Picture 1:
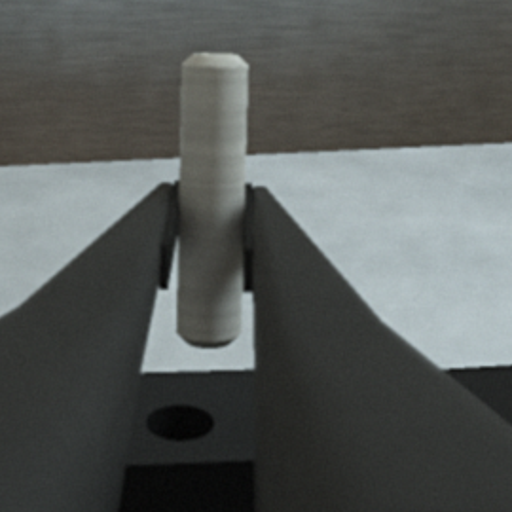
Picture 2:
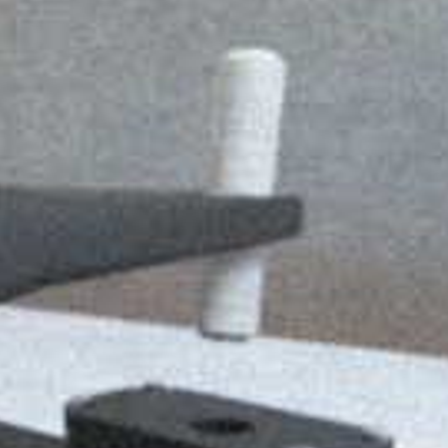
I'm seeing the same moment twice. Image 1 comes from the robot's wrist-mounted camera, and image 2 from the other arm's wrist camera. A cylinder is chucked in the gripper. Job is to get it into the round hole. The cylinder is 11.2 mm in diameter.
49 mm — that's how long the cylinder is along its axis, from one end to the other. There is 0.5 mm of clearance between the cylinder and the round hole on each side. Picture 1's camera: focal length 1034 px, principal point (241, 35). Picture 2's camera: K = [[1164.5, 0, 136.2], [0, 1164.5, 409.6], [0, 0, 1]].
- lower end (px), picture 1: (208, 341)
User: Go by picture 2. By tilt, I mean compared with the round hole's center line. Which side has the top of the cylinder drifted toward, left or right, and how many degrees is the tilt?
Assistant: Right, 5°
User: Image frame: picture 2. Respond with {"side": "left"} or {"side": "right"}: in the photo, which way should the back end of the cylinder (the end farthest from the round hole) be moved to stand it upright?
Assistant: {"side": "left"}
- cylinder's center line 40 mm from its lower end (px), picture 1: (214, 107)
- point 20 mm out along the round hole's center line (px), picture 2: (222, 318)
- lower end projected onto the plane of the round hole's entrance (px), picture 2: (222, 434)
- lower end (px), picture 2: (223, 340)
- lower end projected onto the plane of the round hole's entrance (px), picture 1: (205, 434)
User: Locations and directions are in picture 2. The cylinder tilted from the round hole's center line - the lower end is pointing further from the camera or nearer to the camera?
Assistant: nearer
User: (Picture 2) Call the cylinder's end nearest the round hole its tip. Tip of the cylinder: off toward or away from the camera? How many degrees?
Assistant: Toward, 5°
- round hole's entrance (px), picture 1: (180, 422)
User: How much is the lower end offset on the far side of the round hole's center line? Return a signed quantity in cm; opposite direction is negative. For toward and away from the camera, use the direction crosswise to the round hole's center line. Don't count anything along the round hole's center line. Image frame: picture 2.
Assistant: -0.58
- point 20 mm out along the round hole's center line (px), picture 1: (183, 315)
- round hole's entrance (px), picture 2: (221, 426)
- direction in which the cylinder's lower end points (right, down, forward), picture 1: [-0.02, 1.00, 0.03]
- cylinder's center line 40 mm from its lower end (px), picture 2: (247, 108)
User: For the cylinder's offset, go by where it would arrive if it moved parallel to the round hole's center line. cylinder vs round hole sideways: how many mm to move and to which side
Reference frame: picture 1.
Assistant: 4.4 mm, left
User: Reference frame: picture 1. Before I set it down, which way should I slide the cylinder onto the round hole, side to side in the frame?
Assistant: Left
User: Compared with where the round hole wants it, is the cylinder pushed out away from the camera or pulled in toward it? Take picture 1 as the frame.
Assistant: Pulled in
